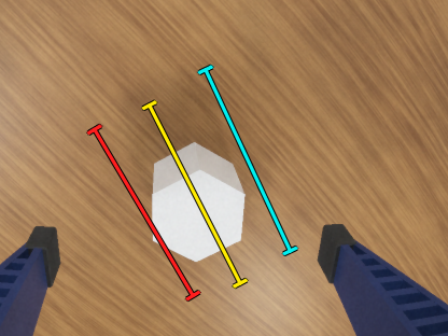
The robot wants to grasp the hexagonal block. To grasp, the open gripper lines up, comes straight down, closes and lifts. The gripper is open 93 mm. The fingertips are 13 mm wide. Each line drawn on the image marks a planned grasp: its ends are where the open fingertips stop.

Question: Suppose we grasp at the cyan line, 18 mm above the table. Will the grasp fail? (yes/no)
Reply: yes
